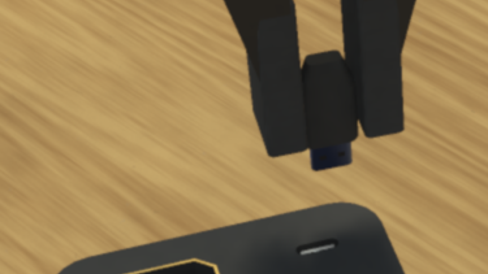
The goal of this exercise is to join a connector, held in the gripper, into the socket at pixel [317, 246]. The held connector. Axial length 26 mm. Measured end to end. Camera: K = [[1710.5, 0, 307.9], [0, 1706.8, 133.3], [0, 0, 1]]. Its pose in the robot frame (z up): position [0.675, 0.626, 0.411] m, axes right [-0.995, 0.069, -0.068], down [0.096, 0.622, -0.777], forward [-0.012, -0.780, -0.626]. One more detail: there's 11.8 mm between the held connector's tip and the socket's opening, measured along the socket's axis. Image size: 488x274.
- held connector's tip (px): x=331, y=165
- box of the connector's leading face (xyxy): [310, 158, 352, 172]
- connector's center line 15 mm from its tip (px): x=327, y=104
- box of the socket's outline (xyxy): [295, 238, 338, 254]
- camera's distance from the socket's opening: 33.4 cm
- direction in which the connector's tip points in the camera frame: [0.07, 0.78, 0.63]
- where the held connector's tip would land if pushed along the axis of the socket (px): x=335, y=210
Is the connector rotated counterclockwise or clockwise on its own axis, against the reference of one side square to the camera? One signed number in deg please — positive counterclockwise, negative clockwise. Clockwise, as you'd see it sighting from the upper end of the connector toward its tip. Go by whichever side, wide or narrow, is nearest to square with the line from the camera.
+10.7
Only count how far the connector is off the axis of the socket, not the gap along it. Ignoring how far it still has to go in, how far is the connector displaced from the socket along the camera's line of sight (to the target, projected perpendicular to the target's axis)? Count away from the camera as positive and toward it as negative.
+10 mm
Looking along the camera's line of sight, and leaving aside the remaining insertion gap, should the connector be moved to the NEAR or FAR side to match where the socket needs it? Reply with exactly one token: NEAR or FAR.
NEAR
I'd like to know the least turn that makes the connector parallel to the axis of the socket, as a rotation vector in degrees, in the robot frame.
[0, 0, 0]
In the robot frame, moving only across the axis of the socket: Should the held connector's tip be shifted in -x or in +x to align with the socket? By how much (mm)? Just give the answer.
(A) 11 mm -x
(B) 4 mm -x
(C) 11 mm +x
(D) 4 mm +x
D
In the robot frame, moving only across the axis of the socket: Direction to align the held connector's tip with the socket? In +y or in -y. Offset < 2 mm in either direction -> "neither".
+y
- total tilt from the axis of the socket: 0.0 degrees
